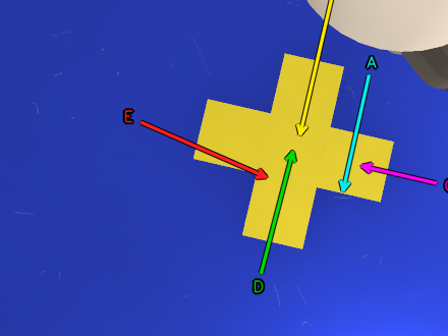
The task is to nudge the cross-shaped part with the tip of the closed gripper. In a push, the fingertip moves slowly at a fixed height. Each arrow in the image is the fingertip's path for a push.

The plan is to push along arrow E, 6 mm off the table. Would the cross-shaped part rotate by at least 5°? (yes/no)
yes
